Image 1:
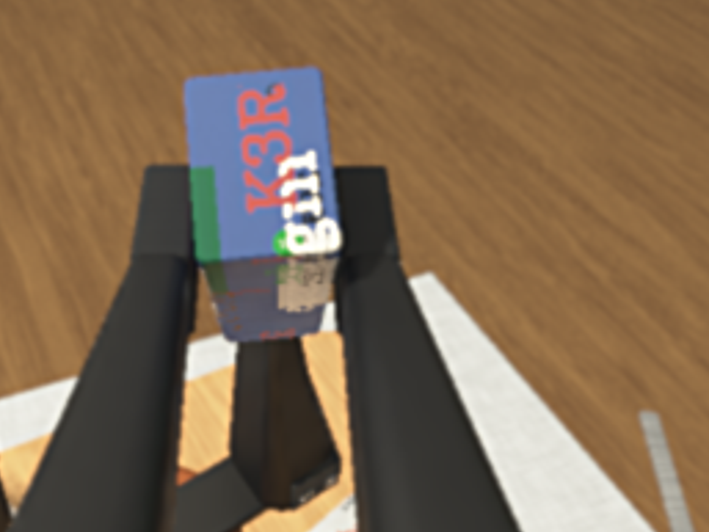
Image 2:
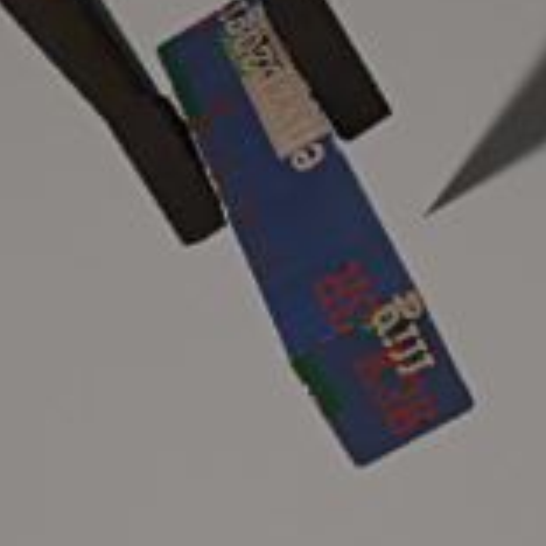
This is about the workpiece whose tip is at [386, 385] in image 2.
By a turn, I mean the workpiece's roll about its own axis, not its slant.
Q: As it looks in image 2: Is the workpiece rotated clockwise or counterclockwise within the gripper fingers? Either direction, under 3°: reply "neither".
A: clockwise
